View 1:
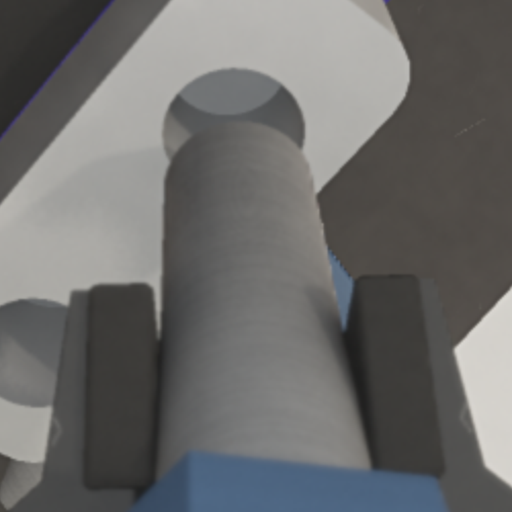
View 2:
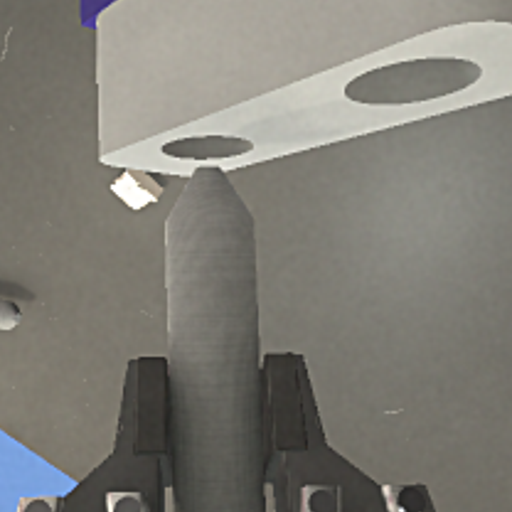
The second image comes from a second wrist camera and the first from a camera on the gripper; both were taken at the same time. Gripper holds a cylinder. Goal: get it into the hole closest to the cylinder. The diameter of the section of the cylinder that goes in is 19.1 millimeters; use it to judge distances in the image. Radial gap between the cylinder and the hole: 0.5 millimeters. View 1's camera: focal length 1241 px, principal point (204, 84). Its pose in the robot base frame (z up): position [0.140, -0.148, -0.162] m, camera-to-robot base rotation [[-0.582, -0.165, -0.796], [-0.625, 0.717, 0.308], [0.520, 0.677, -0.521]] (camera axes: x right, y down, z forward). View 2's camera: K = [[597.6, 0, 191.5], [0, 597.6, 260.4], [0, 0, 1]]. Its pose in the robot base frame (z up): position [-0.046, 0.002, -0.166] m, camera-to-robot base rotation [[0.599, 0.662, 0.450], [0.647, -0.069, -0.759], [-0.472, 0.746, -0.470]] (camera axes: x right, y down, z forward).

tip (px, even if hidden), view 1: (234, 147)
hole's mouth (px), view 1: (233, 133)
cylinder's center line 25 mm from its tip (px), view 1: (243, 244)
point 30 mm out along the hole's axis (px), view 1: (243, 246)
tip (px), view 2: (207, 168)
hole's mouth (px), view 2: (207, 148)
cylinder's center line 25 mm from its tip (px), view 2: (211, 284)
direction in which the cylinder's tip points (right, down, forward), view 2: [-0.03, -1.00, 0.06]
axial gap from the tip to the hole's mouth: 4 mm
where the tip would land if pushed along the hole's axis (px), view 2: (207, 148)
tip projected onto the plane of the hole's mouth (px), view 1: (233, 133)
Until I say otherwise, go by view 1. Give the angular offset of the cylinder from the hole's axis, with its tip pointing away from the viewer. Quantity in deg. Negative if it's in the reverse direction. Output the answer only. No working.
0.0
